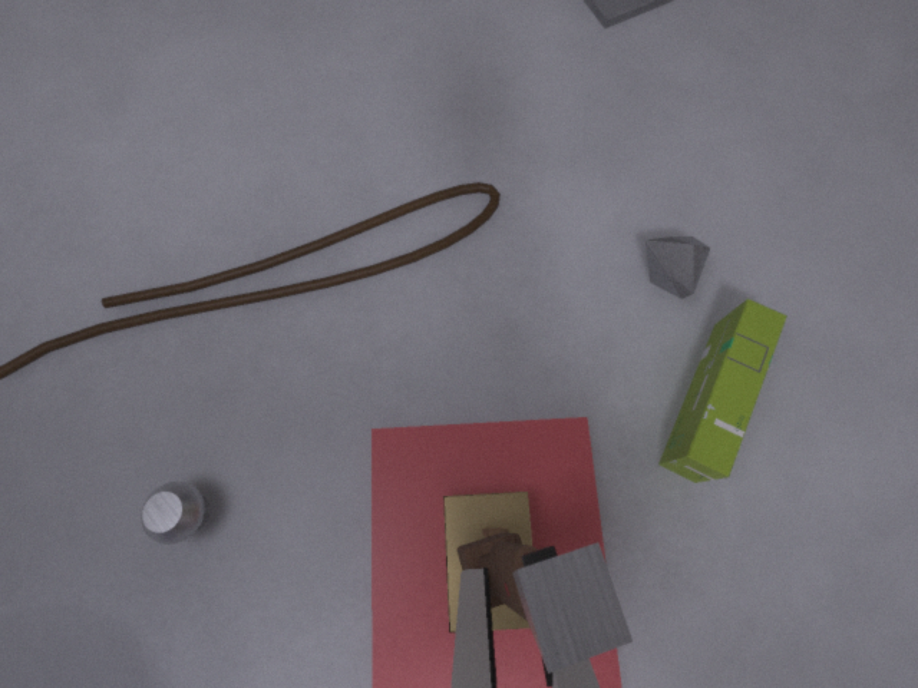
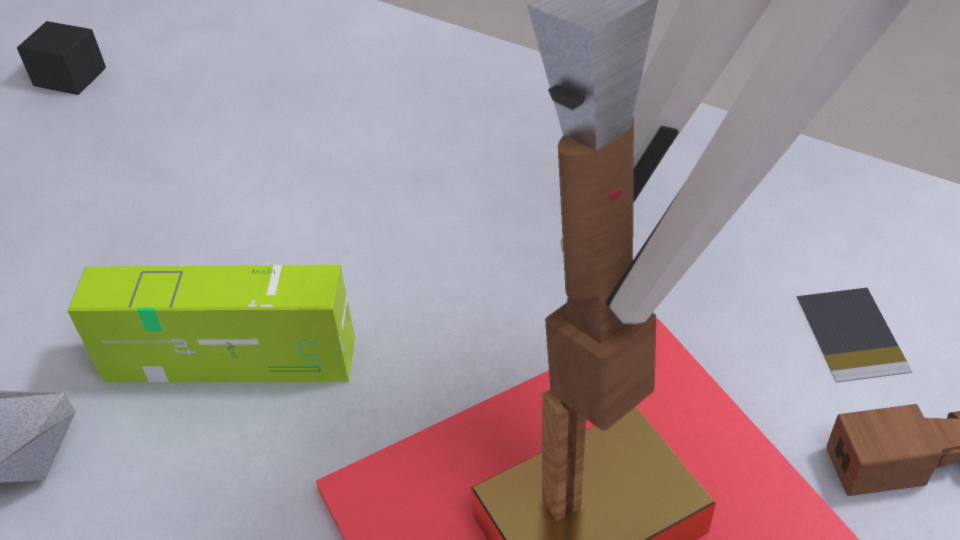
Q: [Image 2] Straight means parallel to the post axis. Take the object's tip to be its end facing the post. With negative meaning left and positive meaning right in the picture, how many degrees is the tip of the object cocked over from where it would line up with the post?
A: 4°
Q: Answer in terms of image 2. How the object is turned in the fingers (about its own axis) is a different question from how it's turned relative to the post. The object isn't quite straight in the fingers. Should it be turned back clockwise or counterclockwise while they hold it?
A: It should be turned back clockwise, 13 degrees.
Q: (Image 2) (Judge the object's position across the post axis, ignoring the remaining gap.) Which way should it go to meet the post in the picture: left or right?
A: Left
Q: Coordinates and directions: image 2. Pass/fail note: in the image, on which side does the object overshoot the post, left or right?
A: Right
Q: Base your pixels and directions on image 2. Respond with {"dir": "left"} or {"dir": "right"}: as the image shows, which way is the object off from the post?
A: {"dir": "right"}
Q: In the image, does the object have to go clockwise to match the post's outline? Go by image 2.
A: Yes.
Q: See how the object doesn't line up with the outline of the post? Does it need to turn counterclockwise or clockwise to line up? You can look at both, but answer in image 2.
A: clockwise
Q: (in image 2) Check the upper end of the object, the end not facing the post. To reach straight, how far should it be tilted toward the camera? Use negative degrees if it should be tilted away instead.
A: 5°
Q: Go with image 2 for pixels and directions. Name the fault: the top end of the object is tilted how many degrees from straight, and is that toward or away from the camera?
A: 5 degrees away from the camera
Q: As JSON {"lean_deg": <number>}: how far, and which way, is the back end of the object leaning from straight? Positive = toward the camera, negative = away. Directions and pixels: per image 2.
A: {"lean_deg": -5}
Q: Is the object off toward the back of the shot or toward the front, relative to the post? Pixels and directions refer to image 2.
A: Toward the back
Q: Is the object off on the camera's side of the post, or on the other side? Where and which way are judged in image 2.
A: the other side
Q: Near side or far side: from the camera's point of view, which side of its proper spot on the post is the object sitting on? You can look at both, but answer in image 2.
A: Far side
